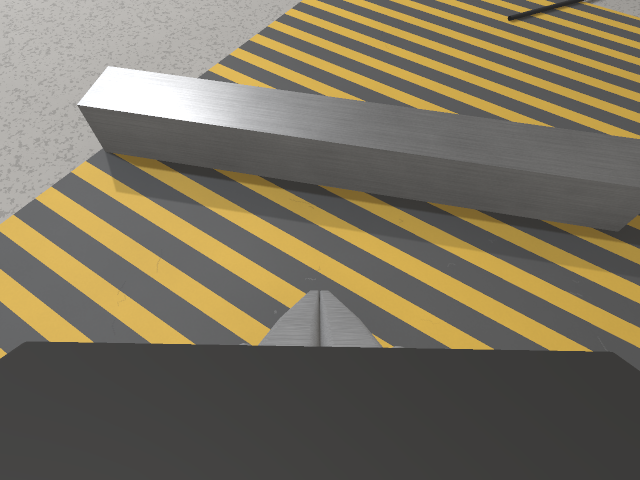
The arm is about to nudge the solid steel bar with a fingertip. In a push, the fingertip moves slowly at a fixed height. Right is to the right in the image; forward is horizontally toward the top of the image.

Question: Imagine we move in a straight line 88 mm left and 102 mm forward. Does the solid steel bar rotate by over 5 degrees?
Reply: Yes.

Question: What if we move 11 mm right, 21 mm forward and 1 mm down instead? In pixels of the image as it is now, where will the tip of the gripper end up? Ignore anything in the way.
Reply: (347, 257)

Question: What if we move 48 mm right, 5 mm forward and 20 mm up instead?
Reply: (469, 267)
